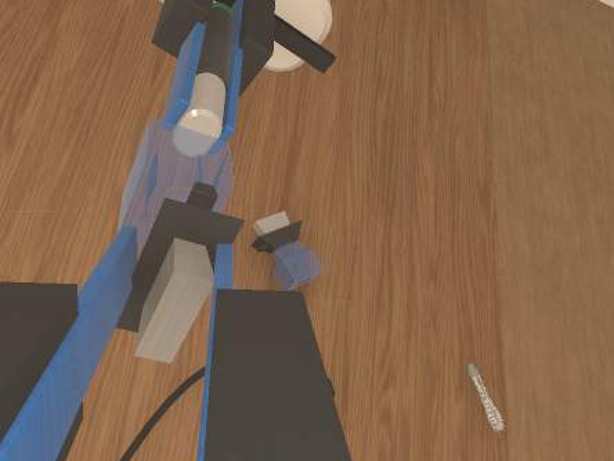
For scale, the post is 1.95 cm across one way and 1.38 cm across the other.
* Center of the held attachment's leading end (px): [174, 171]
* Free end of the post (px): [196, 135]
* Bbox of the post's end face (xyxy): [176, 115, 216, 155]
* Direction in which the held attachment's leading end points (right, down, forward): [-0.06, -0.67, 0.74]
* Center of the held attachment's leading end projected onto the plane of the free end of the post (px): [183, 122]

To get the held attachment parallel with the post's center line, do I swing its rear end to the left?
Yes

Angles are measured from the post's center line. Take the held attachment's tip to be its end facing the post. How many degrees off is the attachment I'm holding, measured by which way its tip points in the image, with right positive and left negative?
-6°

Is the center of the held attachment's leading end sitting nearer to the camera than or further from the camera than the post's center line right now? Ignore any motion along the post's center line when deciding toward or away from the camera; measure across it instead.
Nearer

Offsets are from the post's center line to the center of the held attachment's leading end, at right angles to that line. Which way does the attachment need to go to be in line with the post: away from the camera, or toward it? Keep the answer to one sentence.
It needs to go away from the camera.

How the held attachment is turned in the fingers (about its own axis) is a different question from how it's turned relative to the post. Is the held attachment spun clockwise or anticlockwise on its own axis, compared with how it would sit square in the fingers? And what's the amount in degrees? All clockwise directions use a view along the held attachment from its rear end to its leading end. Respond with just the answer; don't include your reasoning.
21° clockwise

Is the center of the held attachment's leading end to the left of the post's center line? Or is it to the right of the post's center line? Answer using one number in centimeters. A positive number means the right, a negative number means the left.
-0.5

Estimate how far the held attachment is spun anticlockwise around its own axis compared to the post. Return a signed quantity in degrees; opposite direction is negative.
11

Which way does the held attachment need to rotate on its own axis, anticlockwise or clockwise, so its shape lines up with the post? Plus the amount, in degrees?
11° clockwise

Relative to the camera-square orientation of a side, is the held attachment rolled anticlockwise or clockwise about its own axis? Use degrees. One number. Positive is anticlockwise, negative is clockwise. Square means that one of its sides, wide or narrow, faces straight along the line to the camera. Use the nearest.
-18
